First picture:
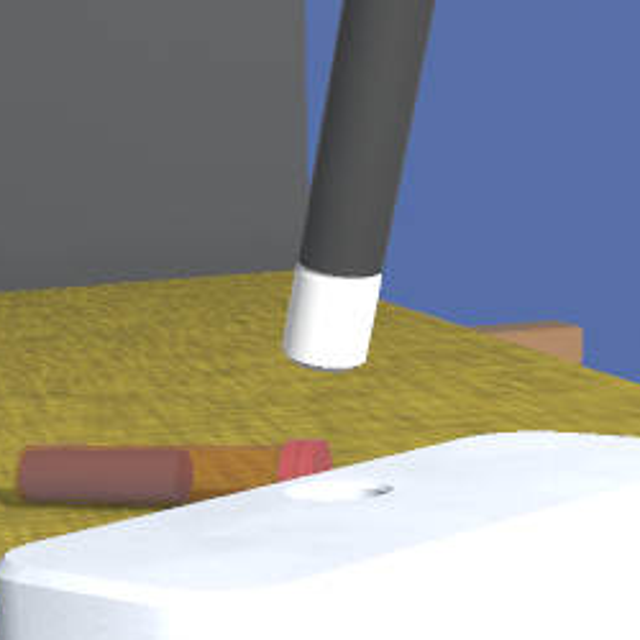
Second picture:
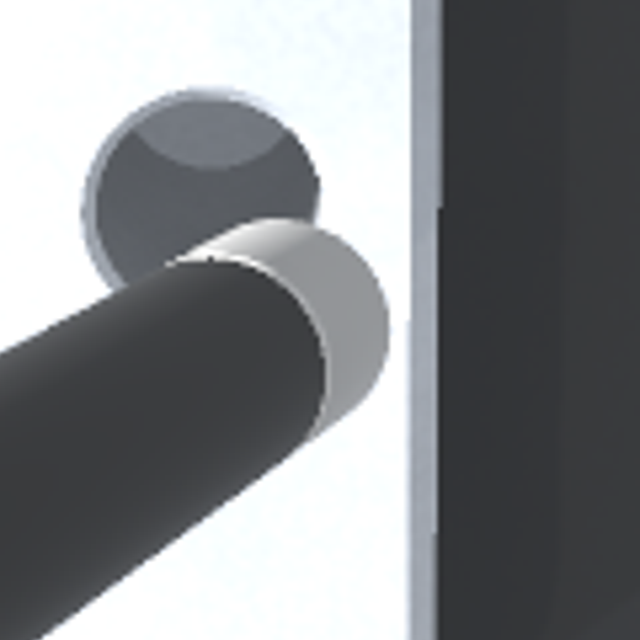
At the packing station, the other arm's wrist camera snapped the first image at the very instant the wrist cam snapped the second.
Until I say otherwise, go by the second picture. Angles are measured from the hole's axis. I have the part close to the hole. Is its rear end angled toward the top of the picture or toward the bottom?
Top

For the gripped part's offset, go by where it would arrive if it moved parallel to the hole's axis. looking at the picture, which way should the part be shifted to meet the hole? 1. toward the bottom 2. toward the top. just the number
2

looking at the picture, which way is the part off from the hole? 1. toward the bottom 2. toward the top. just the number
1

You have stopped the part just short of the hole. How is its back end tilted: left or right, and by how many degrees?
Left, 17°

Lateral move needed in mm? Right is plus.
-4.1 mm

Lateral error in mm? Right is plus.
4.1 mm
